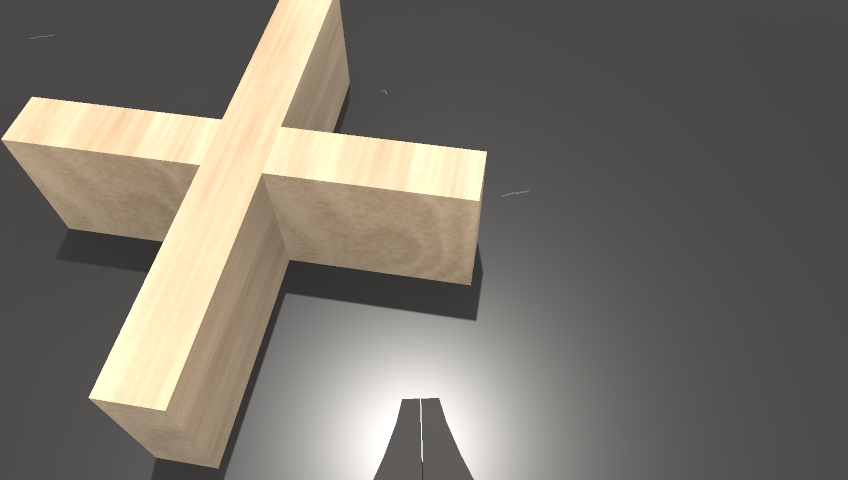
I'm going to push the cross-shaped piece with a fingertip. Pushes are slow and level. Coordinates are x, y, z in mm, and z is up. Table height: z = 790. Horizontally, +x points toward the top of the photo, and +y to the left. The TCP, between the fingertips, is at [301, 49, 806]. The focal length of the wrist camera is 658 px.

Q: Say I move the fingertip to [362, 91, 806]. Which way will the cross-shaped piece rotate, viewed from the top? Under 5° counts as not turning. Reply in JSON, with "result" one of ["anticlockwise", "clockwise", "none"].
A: {"result": "none"}

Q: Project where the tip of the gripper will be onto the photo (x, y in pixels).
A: [253, 189]

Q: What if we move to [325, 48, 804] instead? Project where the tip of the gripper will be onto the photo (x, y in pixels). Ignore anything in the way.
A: [426, 319]

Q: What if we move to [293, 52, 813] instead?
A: [401, 455]

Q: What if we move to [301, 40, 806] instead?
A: [463, 424]

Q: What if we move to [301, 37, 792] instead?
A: [474, 445]
